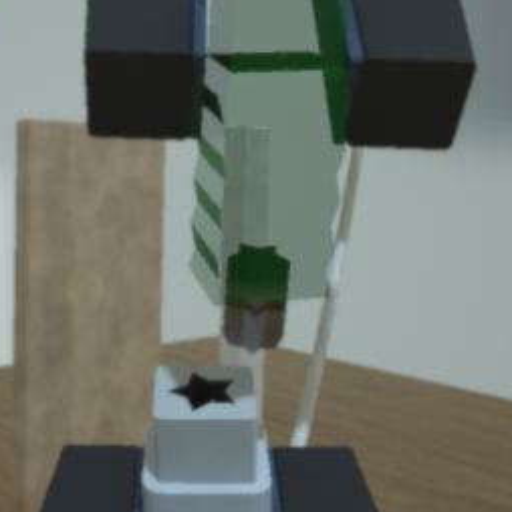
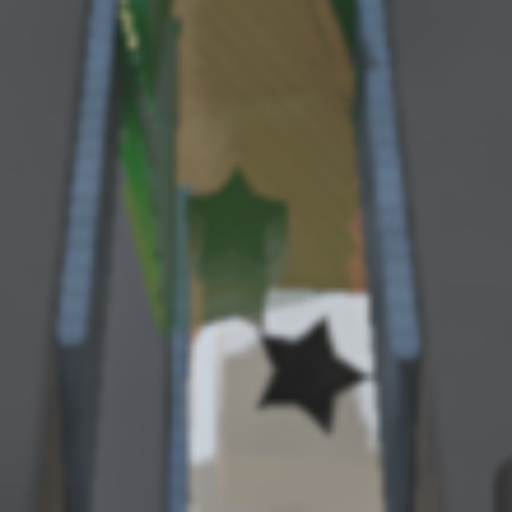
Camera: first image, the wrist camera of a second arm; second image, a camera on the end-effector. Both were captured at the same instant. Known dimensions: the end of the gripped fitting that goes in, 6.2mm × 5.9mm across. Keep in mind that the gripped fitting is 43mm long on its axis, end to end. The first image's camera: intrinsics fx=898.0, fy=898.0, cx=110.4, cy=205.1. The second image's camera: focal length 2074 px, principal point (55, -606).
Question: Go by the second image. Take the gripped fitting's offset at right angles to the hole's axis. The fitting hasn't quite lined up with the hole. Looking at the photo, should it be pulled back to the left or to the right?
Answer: It should be pulled back to the right.
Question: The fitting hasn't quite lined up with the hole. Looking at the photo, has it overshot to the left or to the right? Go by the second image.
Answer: It has overshot to the left.
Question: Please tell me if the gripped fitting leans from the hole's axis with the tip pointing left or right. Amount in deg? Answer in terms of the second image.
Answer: right, 4°
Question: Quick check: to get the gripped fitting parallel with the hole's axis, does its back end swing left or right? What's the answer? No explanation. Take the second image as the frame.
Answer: right
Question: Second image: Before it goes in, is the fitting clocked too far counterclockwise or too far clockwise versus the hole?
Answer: counterclockwise
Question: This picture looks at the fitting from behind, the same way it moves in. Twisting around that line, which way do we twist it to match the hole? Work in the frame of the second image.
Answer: Clockwise.
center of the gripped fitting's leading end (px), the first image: (251, 342)
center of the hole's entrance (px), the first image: (204, 391)
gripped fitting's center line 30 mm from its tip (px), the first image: (274, 60)
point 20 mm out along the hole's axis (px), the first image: (200, 222)
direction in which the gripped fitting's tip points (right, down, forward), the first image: [-0.01, 0.93, 0.36]
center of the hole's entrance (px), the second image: (308, 372)
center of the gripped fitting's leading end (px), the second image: (235, 295)
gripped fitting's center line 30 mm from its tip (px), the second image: (235, 31)
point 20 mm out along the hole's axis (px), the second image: (339, 222)
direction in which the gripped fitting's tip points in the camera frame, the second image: [0.06, 0.75, 0.66]
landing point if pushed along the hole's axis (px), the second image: (228, 343)
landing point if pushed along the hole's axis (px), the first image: (251, 398)
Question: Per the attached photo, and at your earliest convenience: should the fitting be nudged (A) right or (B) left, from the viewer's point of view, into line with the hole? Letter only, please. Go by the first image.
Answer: B
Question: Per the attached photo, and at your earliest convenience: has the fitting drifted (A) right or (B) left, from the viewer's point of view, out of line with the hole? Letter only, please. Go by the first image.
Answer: A
